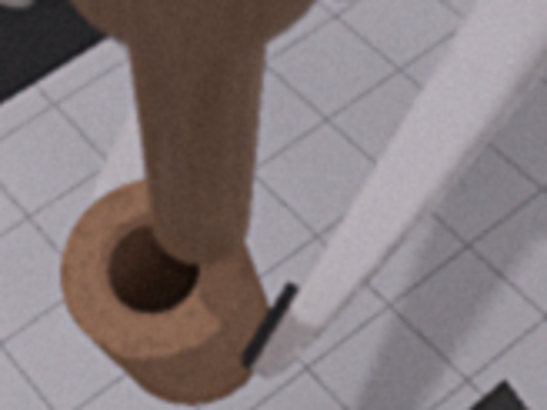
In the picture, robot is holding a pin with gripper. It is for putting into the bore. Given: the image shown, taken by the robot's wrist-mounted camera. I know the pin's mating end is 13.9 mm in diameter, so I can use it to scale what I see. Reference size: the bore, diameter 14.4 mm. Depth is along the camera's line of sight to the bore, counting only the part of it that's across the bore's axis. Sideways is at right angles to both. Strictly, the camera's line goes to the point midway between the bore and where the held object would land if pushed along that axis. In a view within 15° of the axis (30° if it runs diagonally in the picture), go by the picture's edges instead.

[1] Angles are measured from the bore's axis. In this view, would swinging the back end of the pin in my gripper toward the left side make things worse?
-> No

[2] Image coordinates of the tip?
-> (201, 217)

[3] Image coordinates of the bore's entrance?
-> (152, 265)

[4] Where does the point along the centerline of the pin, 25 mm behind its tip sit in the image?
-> (199, 141)

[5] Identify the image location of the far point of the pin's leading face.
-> (178, 176)

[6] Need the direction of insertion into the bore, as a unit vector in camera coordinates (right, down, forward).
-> [0.16, 0.27, 0.95]

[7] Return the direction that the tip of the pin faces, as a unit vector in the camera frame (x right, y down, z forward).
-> [0.01, 0.28, 0.96]

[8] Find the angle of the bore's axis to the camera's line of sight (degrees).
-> 21°

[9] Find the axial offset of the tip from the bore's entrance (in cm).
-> 1.2 cm

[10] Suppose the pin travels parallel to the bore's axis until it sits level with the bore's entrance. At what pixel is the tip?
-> (214, 245)
